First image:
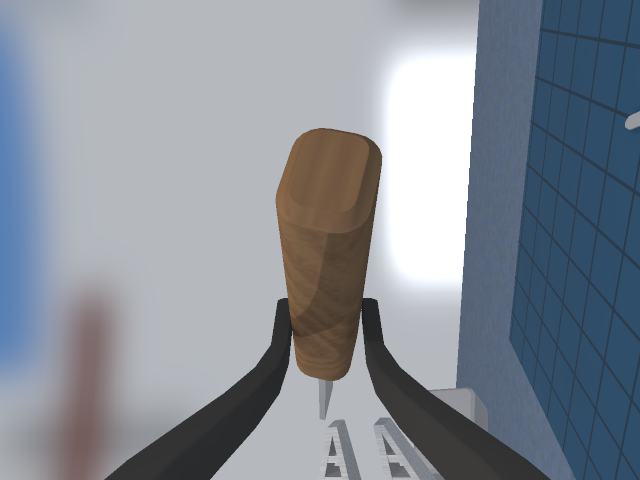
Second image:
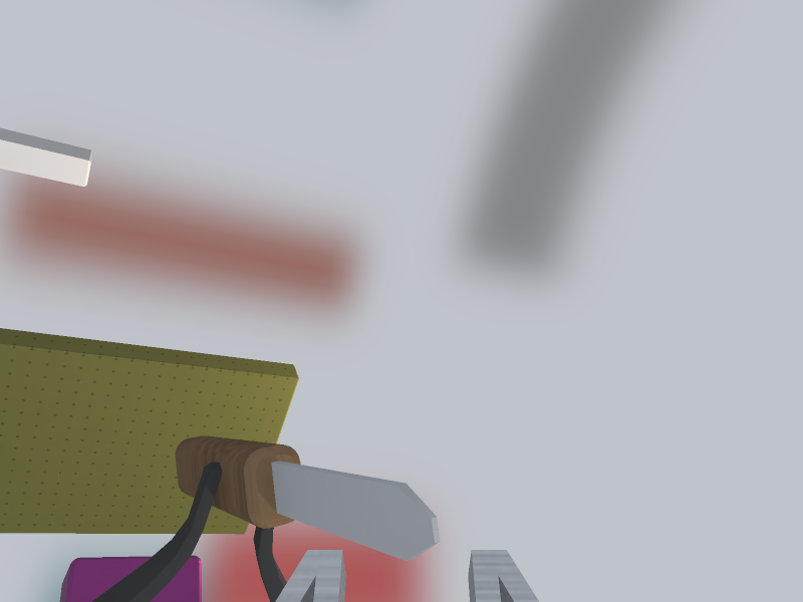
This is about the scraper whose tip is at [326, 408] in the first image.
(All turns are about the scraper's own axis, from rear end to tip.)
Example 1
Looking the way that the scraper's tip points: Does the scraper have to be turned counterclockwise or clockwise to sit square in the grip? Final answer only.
Counterclockwise
